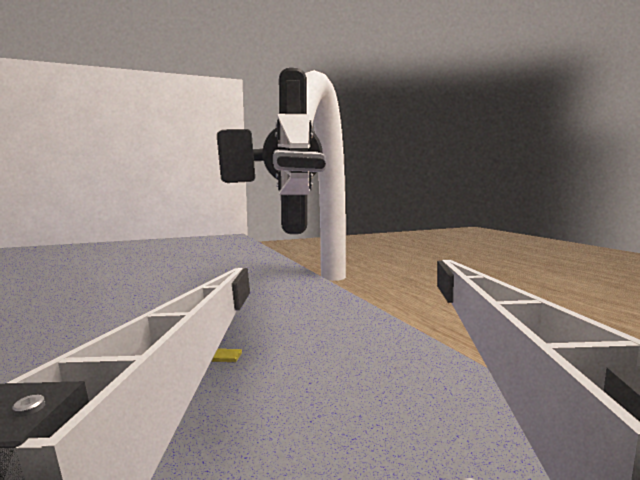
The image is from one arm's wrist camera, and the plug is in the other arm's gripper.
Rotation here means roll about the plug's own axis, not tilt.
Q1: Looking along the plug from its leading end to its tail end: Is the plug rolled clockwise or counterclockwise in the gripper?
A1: Clockwise

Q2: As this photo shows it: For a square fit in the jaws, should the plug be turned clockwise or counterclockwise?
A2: Counterclockwise
